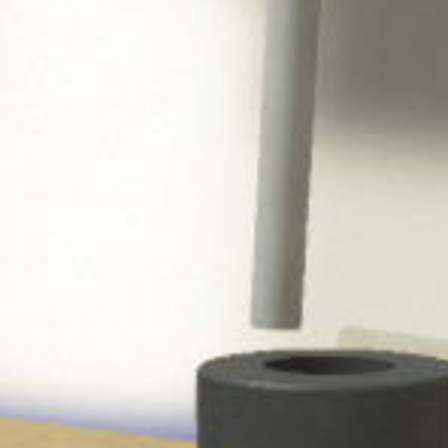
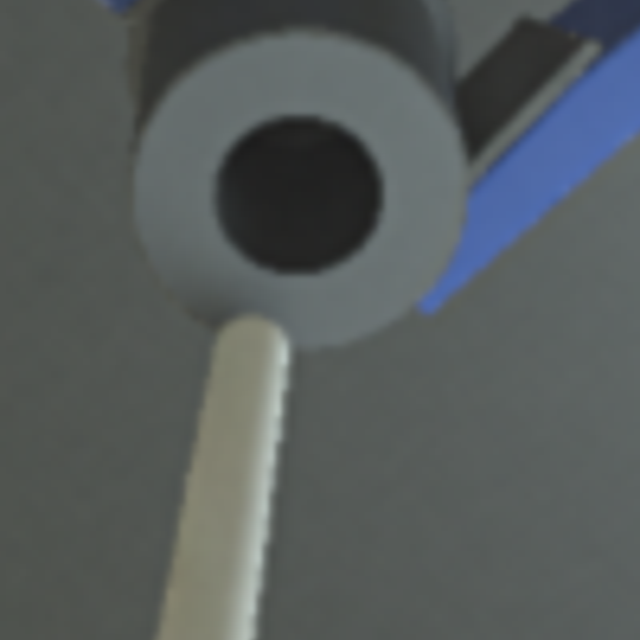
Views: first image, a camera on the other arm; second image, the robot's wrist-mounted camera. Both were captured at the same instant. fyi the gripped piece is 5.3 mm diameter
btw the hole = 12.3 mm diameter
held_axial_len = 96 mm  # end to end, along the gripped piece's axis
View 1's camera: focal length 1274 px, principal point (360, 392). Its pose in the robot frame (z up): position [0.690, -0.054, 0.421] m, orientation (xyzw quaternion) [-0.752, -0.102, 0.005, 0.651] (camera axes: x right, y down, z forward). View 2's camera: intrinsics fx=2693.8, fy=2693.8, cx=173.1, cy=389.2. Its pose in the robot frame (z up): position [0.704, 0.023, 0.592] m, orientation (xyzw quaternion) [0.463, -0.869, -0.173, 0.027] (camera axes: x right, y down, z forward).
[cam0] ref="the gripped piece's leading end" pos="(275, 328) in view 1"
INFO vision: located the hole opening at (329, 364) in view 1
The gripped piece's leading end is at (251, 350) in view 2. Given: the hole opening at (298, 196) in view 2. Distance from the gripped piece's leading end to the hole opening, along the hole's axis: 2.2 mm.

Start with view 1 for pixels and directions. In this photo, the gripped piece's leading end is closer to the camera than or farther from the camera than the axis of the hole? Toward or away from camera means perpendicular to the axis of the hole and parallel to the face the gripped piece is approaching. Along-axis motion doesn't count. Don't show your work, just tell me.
Farther
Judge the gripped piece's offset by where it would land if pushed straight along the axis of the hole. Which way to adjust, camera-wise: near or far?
Near.
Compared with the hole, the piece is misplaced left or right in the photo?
Left
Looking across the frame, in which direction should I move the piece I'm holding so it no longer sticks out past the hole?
To the right.
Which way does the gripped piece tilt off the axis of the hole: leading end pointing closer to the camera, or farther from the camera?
Closer
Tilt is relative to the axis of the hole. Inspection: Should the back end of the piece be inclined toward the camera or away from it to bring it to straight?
The back end should be inclined 2° toward the camera.
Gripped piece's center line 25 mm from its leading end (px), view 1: (290, 70)
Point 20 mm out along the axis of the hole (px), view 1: (330, 143)
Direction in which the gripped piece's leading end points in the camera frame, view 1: [-0.07, 0.99, 0.13]
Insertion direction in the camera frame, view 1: [-0.01, 0.99, 0.16]
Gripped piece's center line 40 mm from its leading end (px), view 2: (211, 598)
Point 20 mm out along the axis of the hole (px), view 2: (303, 298)
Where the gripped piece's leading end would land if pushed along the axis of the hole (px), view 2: (251, 339)
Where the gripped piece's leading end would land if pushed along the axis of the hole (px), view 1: (275, 349)
